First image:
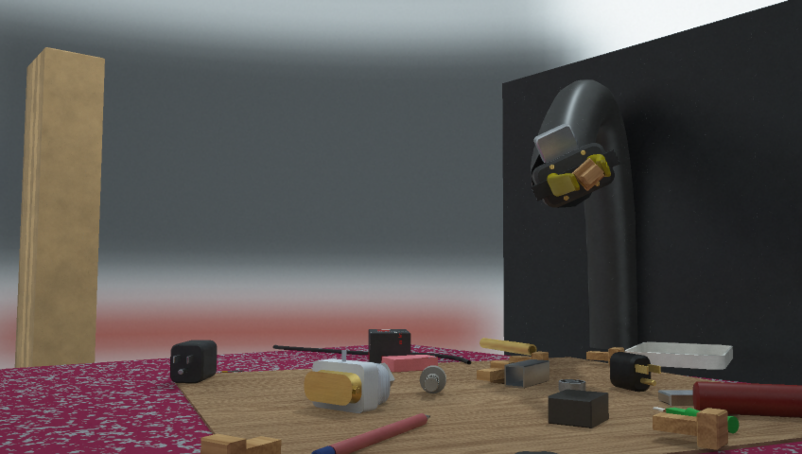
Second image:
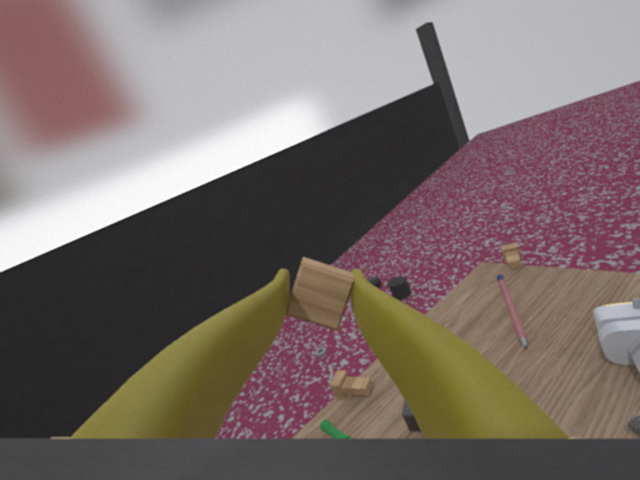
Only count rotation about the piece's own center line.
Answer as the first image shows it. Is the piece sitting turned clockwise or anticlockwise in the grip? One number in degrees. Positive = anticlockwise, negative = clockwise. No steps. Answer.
18
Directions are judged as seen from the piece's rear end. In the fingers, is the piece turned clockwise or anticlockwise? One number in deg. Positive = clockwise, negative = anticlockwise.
18
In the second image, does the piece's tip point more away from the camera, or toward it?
Away
